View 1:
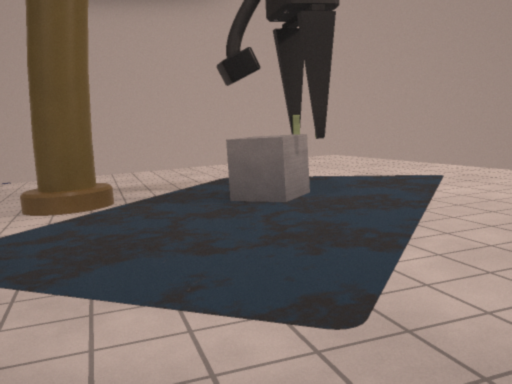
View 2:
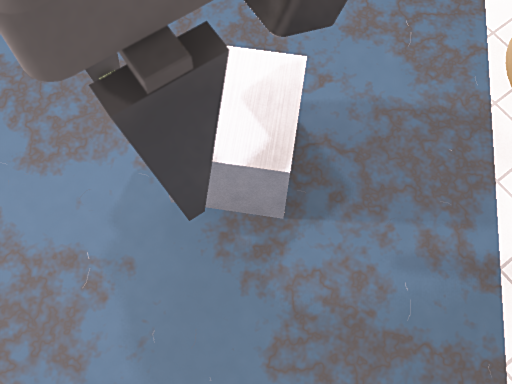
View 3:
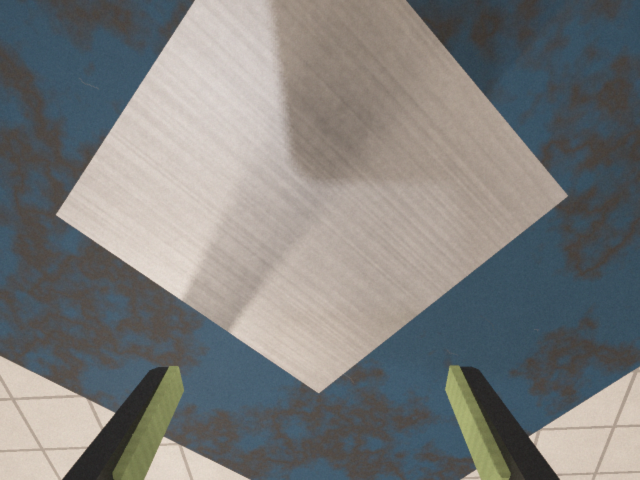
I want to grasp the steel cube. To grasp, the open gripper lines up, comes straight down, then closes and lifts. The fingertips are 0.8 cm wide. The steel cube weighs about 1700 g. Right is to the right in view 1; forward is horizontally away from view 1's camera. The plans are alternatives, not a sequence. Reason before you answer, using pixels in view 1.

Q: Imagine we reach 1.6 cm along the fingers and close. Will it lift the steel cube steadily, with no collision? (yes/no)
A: Open fingertips: (297, 152) and (319, 155)
Their height above the table: 4.0 cm
Way in: clear.
The fingers overlap it by 2.0 cm from their tips.
They meet a corner or a slope.
That's too steep for friction to hold.
Answer: no

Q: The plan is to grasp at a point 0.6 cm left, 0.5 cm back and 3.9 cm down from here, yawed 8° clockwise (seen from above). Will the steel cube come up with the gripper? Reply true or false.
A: Open fingertips: (297, 174) and (311, 180)
Their height above the table: 1.7 cm
Way in: clear.
The fingers overlap it by 4.3 cm from their tips.
They meet a corner or a slope.
That's too steep for friction to hold.
Answer: false
